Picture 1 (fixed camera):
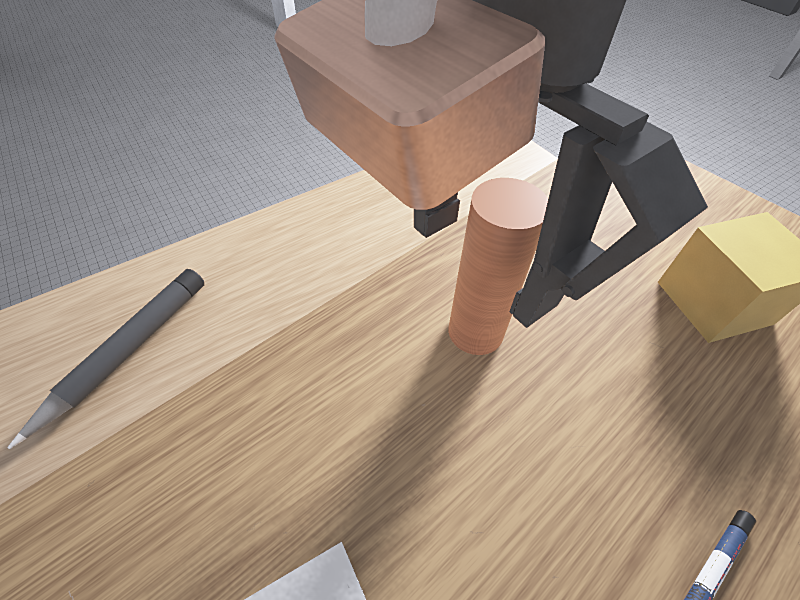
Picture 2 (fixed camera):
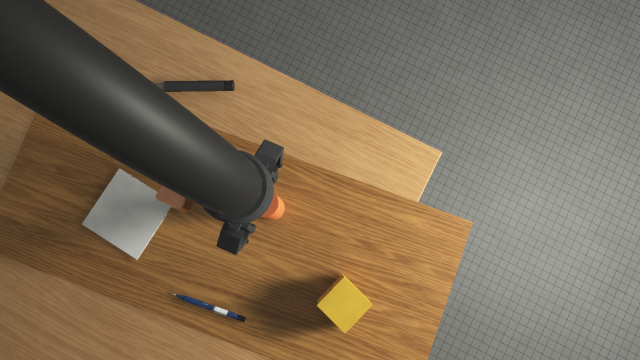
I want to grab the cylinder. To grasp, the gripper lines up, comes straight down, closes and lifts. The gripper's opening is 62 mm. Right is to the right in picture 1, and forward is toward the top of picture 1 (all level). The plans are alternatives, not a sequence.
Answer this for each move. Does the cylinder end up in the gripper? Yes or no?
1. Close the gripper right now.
Yes
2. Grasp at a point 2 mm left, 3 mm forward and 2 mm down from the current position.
Yes
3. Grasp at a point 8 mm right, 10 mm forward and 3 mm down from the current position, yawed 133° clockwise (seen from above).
Yes
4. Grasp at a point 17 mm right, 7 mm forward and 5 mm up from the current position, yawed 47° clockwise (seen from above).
Yes
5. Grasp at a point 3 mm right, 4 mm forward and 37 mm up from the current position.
No
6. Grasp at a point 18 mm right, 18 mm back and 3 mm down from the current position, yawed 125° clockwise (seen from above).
No
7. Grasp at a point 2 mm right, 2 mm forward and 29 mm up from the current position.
Yes
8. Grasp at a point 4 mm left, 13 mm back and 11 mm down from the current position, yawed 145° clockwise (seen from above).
No
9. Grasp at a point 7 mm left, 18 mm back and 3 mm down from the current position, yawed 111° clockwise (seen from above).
No
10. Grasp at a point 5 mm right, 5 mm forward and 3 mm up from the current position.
Yes
